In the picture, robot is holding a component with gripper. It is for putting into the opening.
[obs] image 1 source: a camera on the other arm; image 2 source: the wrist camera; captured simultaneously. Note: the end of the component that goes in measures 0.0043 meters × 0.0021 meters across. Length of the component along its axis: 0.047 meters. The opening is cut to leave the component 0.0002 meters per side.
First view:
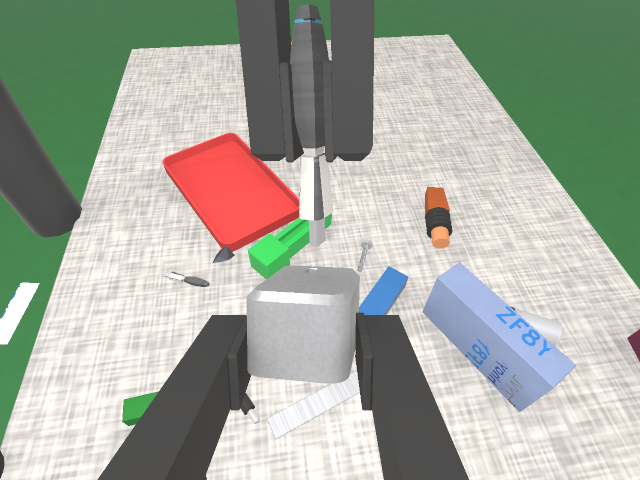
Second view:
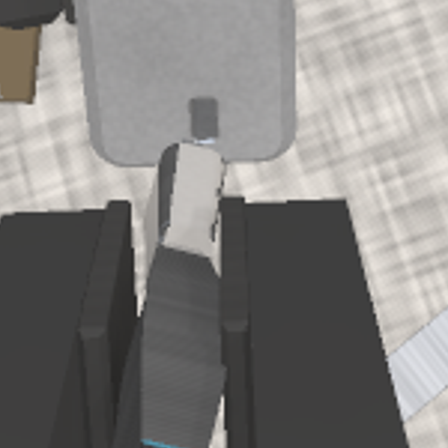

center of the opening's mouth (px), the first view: (311, 270)
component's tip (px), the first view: (317, 242)
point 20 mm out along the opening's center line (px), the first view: (312, 182)
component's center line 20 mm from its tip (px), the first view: (314, 154)
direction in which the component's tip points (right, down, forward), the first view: [0.03, 0.93, 0.36]
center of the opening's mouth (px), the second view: (204, 120)
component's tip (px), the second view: (187, 162)
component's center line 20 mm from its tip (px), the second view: (179, 267)
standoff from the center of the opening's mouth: 6.4 mm
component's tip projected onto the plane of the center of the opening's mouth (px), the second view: (188, 121)
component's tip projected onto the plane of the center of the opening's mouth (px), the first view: (317, 270)
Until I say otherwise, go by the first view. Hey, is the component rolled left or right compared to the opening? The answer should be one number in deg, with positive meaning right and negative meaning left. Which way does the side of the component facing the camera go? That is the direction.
-18
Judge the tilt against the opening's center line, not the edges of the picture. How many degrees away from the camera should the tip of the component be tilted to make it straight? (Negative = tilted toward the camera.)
-14°
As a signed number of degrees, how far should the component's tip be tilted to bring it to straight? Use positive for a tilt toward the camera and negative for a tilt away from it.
+14°
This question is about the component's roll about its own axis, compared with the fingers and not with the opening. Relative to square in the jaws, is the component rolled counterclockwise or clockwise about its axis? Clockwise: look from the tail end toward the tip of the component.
clockwise
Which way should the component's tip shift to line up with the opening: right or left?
left
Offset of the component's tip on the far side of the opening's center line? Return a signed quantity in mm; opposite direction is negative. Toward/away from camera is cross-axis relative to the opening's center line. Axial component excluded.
-0.2
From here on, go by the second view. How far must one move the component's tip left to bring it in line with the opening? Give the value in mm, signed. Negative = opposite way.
-1.4
